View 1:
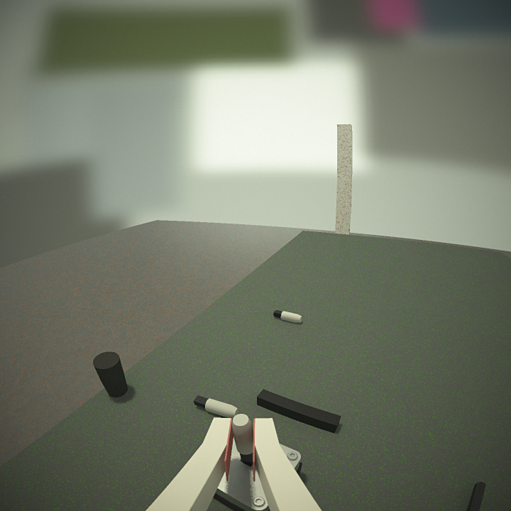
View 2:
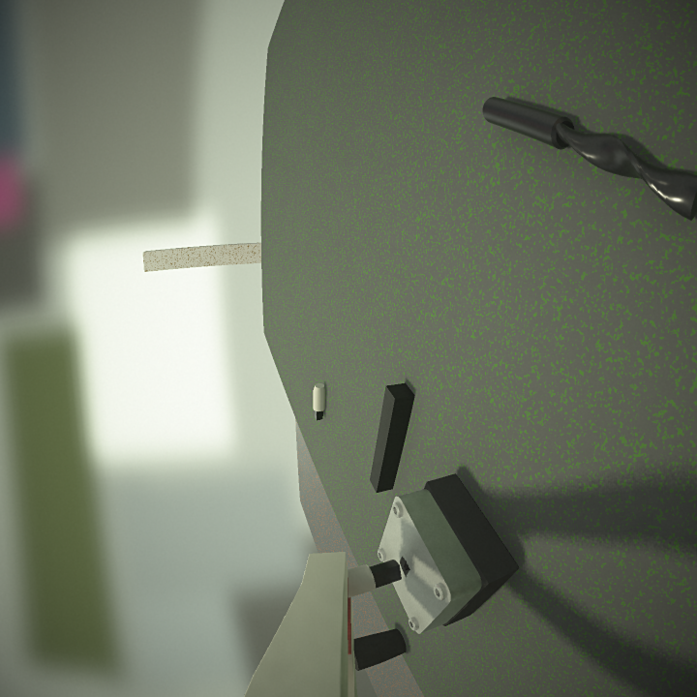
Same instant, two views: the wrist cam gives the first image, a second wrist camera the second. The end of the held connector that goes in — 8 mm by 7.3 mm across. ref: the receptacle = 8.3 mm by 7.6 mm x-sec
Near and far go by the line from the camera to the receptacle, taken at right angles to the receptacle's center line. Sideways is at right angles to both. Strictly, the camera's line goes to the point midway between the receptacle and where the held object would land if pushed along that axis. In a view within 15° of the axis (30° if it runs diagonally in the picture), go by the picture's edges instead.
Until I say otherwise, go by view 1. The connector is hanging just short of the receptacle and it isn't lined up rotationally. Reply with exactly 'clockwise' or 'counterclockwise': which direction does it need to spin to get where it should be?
clockwise

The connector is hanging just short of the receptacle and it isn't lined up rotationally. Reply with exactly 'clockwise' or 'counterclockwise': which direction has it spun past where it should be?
counterclockwise

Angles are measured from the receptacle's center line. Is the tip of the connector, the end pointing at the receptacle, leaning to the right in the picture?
Yes

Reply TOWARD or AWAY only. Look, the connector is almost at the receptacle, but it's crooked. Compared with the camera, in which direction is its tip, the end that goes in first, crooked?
TOWARD
